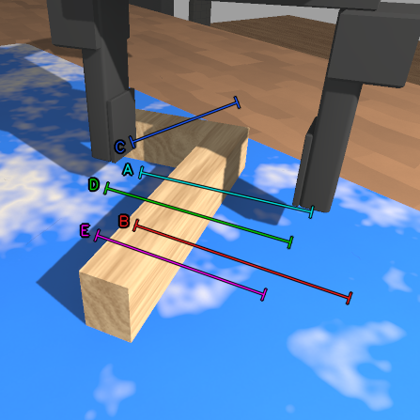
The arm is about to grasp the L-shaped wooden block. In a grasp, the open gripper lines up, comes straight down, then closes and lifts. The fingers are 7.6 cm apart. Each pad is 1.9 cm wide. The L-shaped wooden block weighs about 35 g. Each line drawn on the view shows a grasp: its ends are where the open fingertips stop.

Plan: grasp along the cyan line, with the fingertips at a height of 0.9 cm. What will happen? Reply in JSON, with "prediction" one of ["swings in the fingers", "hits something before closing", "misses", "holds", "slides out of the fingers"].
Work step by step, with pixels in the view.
Open fingertips: [141, 172] and [311, 212]
Way in: clear.
The fingers overlap it by 1.3 cm from their tips.
Width at the pads: 1.5 cm
Once gripped, the pads press on it head-on.
Weight: about 35 g
Center of mass: [180, 181], 1.0 cm horizontally from the middle of where it's gripped
The pads can hold that.
Answer: {"prediction": "holds"}
